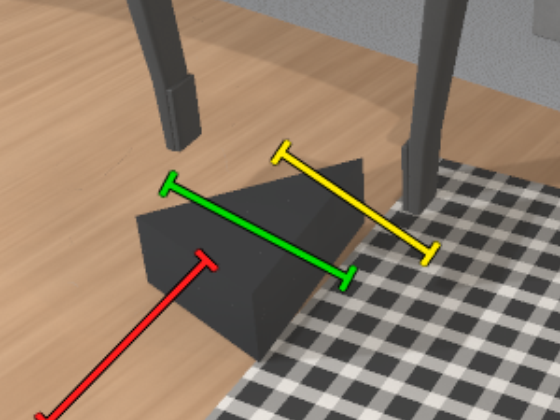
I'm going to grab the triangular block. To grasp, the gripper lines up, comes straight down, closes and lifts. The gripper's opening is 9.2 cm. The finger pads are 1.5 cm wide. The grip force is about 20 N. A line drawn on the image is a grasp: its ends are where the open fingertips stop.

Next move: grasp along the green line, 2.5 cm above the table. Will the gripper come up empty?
No
